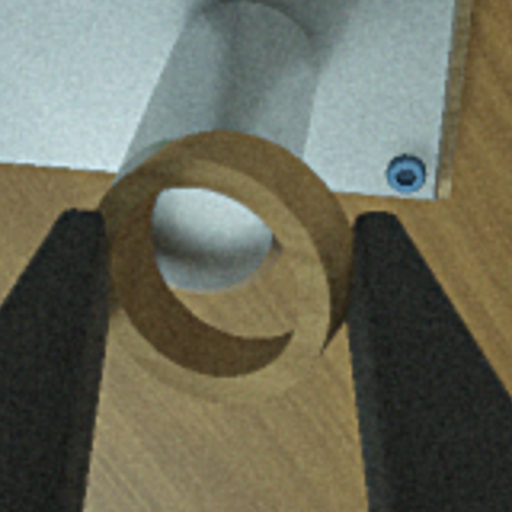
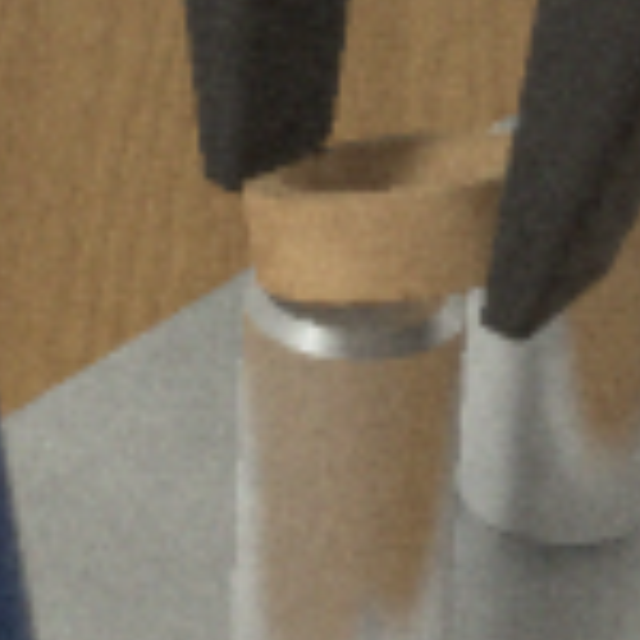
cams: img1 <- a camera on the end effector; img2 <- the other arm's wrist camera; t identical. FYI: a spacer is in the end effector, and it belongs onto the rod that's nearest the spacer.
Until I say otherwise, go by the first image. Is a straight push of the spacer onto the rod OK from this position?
Not yet. Tilt the spacer's rear end 17° to the right and 3° further from the camera, pivoting on its leading end. Shift the spacer 5.9 mm to the left and 1.4 mm further from the camera. Then push it straight on.

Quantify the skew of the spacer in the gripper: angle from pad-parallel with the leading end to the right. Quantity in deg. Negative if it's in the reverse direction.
24
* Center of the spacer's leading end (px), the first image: (238, 249)
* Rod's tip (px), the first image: (195, 226)
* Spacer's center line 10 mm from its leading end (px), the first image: (203, 284)
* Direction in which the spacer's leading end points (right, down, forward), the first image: [0.43, -0.34, 0.84]
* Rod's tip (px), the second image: (356, 285)
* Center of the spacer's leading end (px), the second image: (407, 262)
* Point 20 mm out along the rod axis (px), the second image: (363, 109)
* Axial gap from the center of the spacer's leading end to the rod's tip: 4.7 mm
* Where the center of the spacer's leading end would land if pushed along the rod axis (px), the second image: (405, 303)
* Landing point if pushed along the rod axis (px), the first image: (243, 229)
